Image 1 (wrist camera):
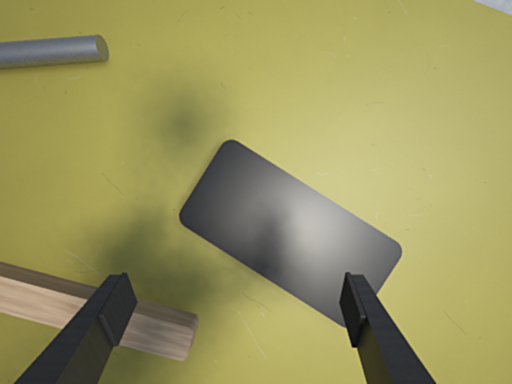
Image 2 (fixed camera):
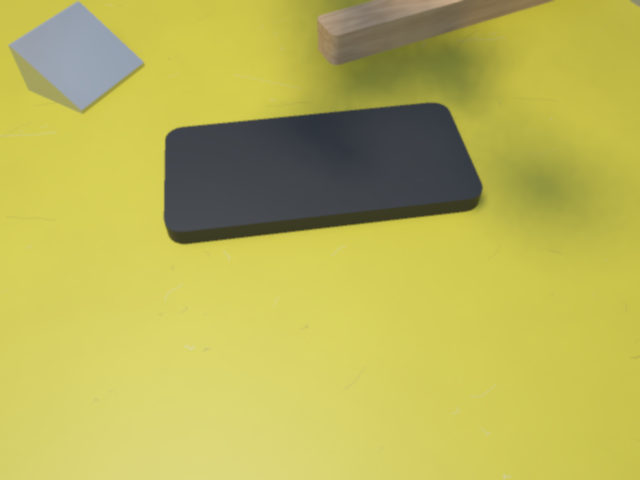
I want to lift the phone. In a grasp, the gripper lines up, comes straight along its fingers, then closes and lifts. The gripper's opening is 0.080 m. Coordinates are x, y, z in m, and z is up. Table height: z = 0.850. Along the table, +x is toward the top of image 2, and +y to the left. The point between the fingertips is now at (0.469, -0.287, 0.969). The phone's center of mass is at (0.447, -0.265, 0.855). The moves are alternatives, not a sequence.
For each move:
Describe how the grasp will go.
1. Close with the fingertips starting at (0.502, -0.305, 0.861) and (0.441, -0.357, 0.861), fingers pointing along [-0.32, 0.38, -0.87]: It slips out of the fingers as they lift.
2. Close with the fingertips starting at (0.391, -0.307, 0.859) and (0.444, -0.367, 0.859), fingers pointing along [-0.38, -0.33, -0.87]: It slips out as the fingers close.
